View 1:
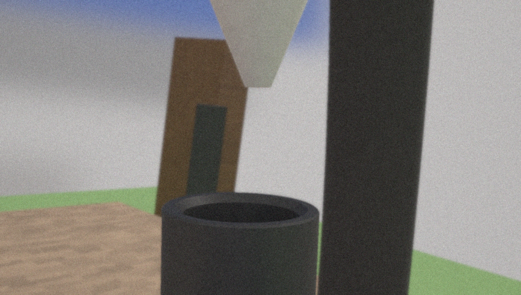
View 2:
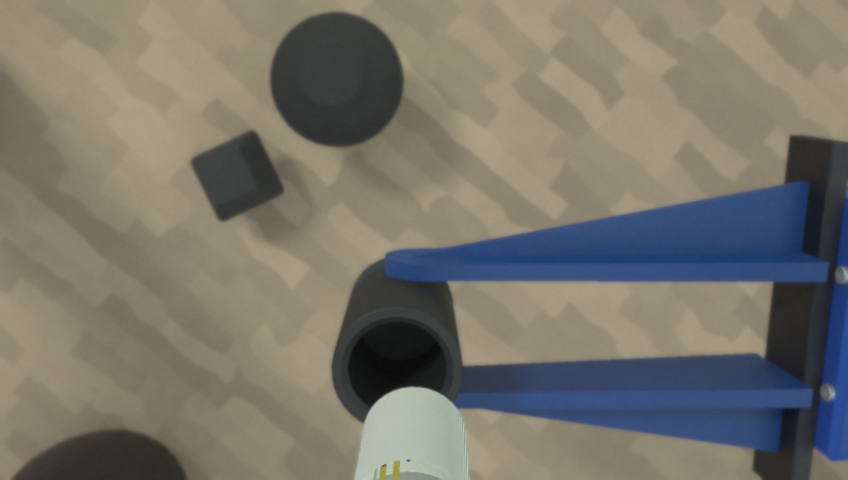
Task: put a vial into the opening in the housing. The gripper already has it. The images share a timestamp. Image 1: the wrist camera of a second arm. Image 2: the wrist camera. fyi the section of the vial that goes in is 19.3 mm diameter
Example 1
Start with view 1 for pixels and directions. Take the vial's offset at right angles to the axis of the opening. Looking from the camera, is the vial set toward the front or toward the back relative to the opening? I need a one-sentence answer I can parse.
It is set toward the front.
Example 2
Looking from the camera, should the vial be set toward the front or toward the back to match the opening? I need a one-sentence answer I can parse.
It should be set toward the back.
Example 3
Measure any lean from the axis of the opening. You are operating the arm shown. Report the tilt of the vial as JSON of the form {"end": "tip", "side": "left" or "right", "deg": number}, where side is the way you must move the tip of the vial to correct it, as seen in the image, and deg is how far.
{"end": "tip", "side": "left", "deg": 2}
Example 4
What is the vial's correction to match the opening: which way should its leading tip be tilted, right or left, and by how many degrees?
Left, 2 degrees
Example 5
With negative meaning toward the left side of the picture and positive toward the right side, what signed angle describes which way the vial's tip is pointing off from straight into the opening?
+2°
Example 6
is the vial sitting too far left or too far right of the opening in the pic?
too far right
